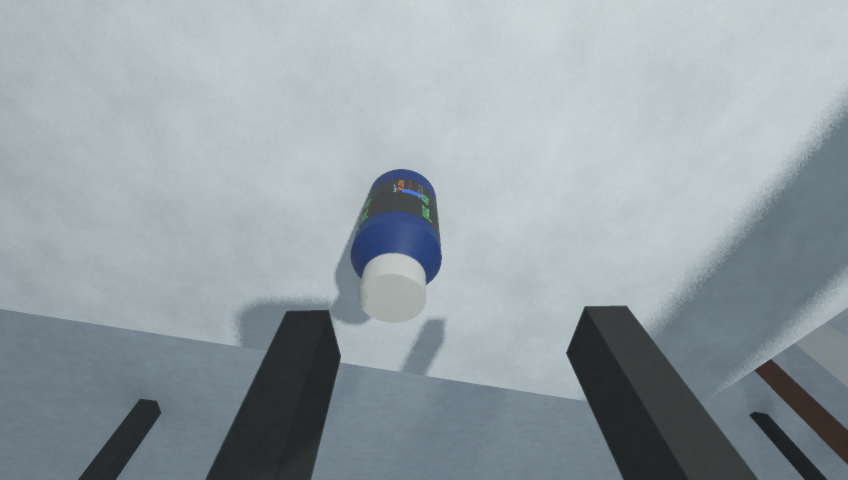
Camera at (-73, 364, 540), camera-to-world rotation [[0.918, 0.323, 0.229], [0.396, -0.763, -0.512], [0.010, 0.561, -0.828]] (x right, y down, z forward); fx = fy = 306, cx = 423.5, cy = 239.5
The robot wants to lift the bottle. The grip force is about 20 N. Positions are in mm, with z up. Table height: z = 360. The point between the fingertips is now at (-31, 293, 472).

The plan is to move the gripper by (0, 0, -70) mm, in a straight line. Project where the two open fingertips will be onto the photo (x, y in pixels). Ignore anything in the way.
(367, 223) and (517, 220)

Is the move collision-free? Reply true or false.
false

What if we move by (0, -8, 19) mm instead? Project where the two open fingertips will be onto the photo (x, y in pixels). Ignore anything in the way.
(315, 398) and (582, 394)

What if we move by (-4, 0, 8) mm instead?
(317, 347) and (571, 343)

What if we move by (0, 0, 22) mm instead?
(318, 394) and (604, 389)
